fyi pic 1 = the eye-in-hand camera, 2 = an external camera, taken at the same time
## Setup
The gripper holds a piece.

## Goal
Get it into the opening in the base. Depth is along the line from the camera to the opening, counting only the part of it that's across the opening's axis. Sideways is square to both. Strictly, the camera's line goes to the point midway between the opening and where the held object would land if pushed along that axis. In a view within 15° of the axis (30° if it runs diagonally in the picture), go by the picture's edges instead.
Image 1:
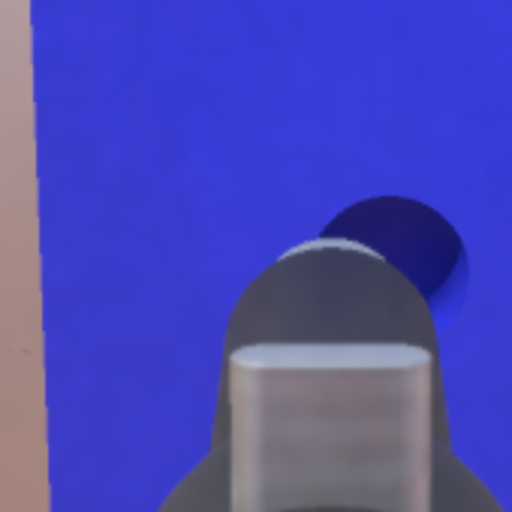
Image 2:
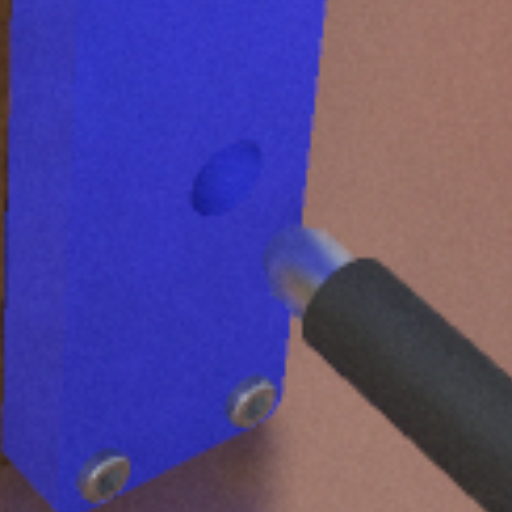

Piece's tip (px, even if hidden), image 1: [331, 301]
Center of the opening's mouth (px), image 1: [388, 275]
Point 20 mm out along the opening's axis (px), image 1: [396, 375]
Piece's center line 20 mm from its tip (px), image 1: [331, 416]
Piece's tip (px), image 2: [283, 247]
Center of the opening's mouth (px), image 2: [227, 178]
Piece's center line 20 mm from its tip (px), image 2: [415, 368]
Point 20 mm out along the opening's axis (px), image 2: [350, 290]
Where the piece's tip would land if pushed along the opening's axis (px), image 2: [202, 174]
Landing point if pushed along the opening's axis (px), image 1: [331, 239]
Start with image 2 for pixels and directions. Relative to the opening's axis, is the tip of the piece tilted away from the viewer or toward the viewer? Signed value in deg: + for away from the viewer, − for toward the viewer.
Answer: 0
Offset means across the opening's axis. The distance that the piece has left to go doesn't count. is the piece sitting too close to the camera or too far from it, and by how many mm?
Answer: too close to the camera, 3.7 mm
